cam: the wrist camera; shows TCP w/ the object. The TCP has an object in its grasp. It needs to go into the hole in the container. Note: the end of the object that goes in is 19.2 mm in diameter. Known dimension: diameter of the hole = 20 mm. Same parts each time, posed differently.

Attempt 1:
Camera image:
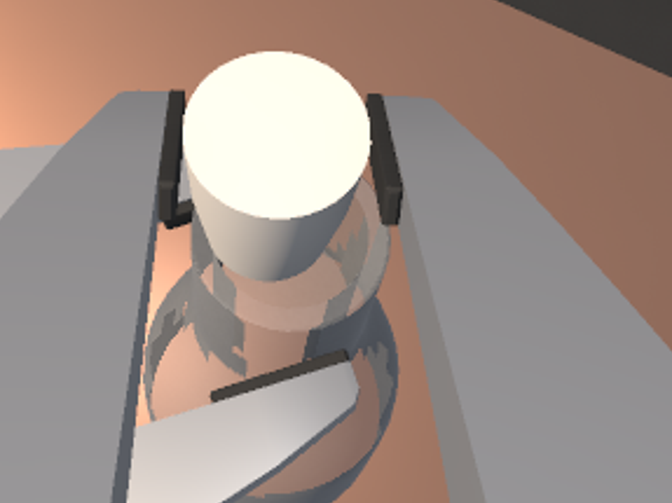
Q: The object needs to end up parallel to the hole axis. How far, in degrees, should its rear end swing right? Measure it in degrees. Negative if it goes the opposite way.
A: 0.0
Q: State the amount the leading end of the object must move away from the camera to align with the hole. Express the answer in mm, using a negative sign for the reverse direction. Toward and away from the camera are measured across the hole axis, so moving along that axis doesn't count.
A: -1
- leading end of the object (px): (267,222)
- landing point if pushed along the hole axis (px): (267,223)
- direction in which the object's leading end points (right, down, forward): [-0.01, 0.49, 0.87]

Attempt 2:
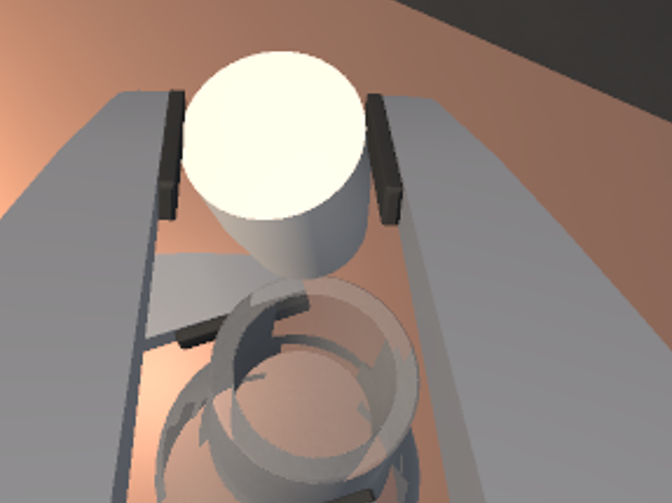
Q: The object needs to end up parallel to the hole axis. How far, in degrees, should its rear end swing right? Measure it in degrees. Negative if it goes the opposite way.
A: 12.1
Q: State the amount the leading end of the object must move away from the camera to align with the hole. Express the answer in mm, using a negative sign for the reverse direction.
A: -18
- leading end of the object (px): (305,220)
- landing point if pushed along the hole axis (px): (303,228)
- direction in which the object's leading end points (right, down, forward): [0.21, 0.47, 0.86]

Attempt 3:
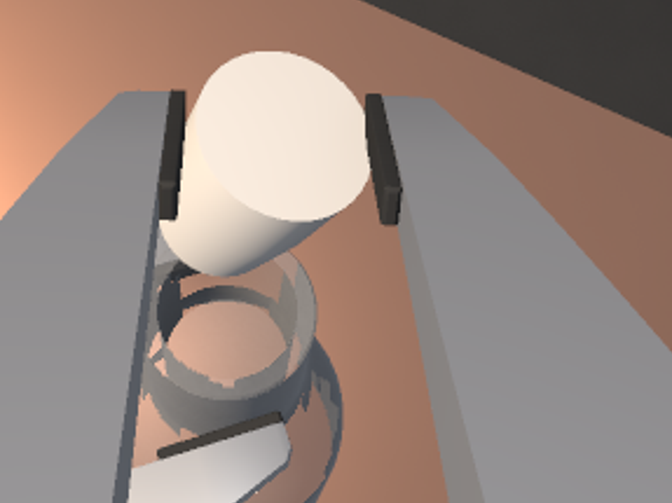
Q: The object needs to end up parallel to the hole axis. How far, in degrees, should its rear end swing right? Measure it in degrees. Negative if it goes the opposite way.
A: -17.1
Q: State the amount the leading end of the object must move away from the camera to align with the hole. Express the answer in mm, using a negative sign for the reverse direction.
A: -5
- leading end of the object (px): (218,217)
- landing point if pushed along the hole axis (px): (219,273)
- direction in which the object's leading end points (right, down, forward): [-0.30, 0.45, 0.84]

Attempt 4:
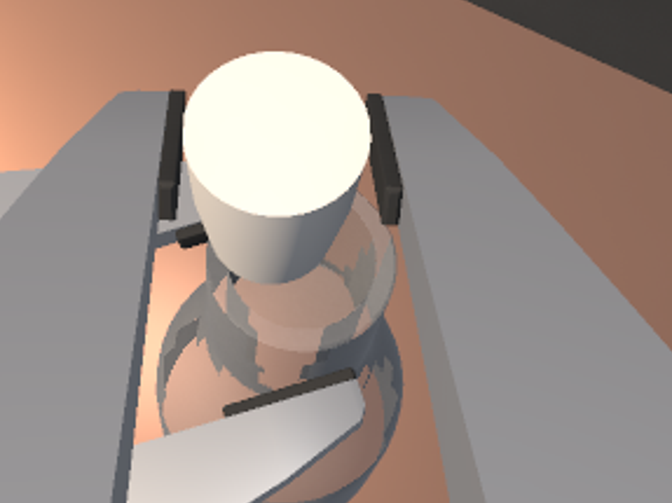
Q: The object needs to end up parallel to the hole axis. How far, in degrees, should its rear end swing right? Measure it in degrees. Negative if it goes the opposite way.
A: 1.1
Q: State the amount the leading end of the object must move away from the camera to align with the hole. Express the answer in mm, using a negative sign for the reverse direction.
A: 0
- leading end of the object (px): (270,225)
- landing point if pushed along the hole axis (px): (268,248)
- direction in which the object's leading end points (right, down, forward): [0.01, 0.50, 0.86]

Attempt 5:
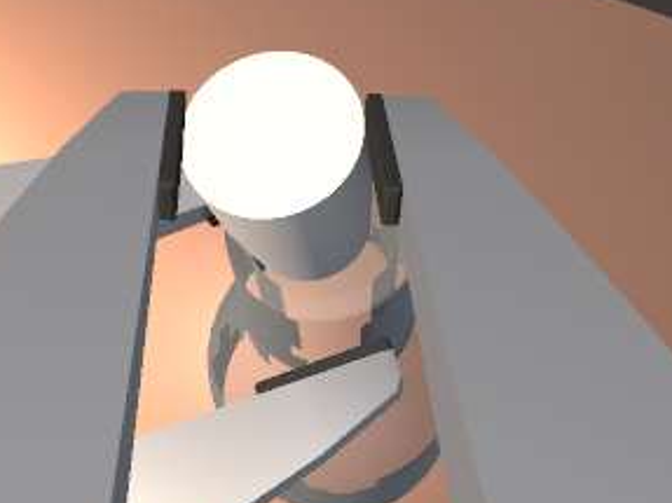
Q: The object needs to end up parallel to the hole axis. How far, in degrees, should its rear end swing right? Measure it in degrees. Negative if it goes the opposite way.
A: 7.1
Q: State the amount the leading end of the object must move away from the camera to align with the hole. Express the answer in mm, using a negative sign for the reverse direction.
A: 0
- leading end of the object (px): (308,221)
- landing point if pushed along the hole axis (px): (309,227)
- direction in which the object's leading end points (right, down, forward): [0.23, 0.48, 0.85]

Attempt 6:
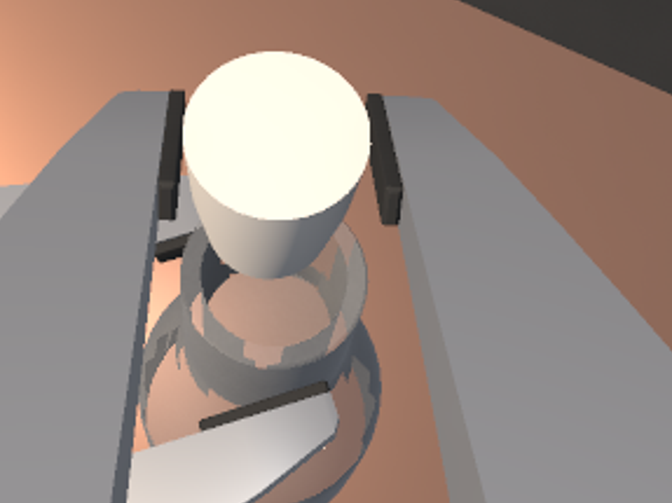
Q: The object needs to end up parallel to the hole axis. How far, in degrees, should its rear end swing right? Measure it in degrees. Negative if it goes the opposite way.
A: 0.0
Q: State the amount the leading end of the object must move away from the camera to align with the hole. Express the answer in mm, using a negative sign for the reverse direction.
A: -3
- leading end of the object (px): (267,219)
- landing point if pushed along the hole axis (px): (264,249)
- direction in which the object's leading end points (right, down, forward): [-0.01, 0.47, 0.88]

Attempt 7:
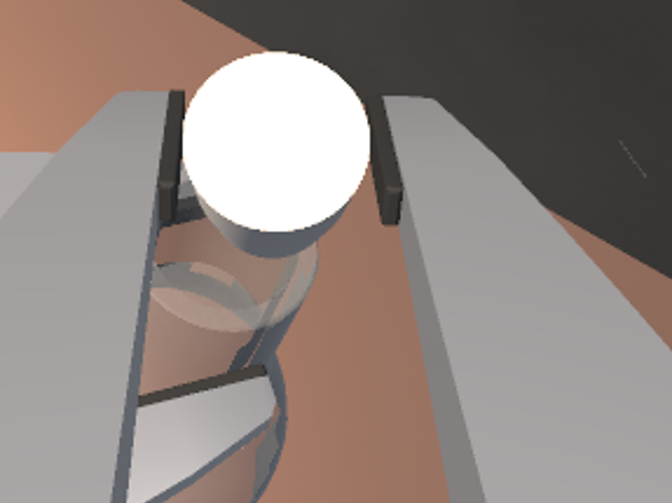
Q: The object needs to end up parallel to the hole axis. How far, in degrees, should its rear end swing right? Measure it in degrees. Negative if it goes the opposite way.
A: 5.3
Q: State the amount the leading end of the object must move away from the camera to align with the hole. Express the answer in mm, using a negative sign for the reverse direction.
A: -5
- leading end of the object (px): (271,198)
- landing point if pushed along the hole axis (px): (263,217)
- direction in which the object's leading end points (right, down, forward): [0.02, 0.33, 0.94]

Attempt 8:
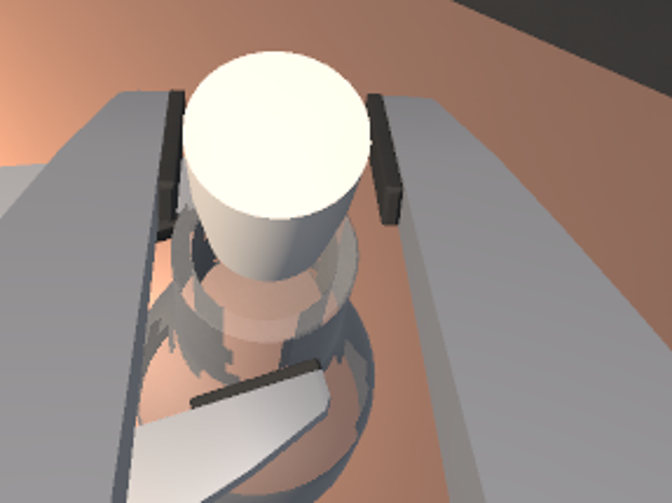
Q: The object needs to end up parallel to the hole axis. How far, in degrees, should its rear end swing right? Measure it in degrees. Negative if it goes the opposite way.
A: 0.0
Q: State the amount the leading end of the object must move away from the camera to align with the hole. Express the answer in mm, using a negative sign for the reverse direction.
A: 0
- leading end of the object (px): (267,222)
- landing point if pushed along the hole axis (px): (264,249)
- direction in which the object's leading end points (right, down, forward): [-0.01, 0.49, 0.87]
